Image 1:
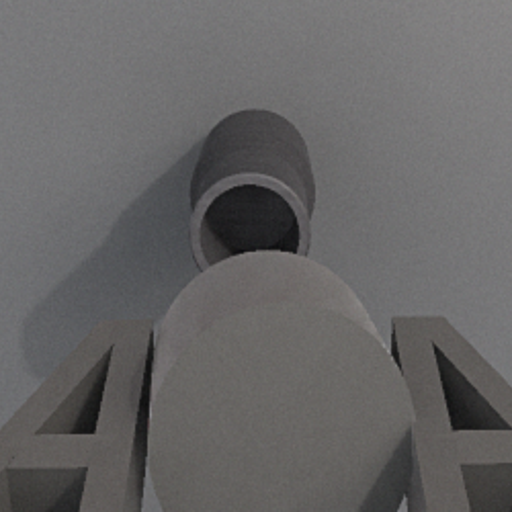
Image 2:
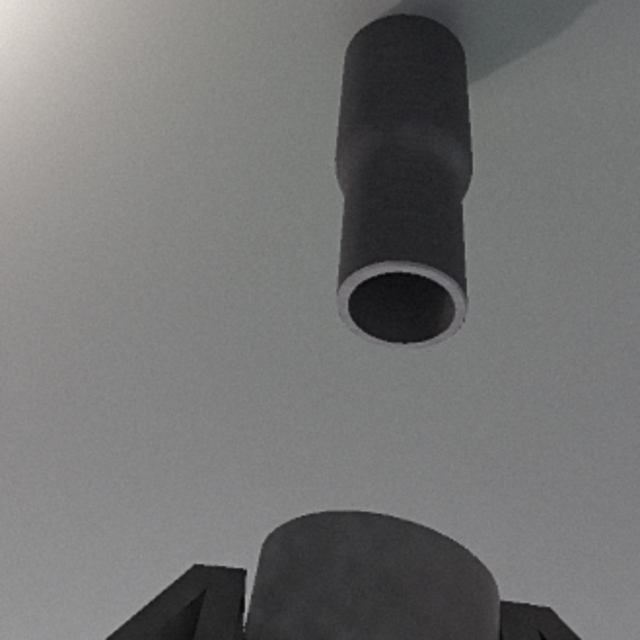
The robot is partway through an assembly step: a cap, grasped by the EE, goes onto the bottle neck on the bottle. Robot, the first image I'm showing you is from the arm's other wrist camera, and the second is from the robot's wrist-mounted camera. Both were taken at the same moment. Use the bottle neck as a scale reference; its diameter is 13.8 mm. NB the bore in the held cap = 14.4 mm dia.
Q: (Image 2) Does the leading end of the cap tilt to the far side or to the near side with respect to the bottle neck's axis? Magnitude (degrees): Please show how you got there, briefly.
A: If it were straight, the cap would be seen about 62° from end-on
It's seen about 63° from end-on
Its rear end leans 63 - 62 = 1° to the far side, so its leading end points to the near side
Final answer: 1° to the near side
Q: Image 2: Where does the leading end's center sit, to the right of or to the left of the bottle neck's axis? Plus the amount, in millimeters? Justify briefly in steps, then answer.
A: Leading end at [377, 576], bottle neck at [401, 308]
Gap along the axis ≈ 30.6 mm
Pushed straight on, it lands at [385, 285]
Its miss has a component of 15.9 px left
Scale that way ≈ 9.68 px/mm
Offset = 15.9 / 9.68 = 1.6 mm
Final answer: 1.6 mm left
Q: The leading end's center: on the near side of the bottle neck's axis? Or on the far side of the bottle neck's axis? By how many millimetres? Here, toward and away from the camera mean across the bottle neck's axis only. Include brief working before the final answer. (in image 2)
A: Image 2: leading end at [377, 576], bottle neck at [401, 308]
Image 1: leading end at [265, 364], bottle neck at [249, 235]
Let g be the gap along the axis, d the offset away from image 2's camera, and s the offset to the right in image 2
s ≈ -1.6 mm
In image 2 it looks 20.9 mm out along the axis: 0.76 g + 0.65 d + 0.01 s = 20.9
In image 1 it looks 10.3 mm out along the axis: 0.24 g - 0.96 d + 0.14 s = 10.3
Solving: g = 30.4 mm, d = -3.4 mm
Final answer: 3.4 mm to the near side
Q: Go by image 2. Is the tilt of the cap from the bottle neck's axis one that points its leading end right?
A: yes
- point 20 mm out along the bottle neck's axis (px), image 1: [245, 287]
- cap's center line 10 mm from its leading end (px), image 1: [276, 411]
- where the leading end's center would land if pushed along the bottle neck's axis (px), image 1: [266, 265]
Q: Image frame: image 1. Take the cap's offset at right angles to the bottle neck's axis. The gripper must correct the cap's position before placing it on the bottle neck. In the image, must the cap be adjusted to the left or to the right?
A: To the left
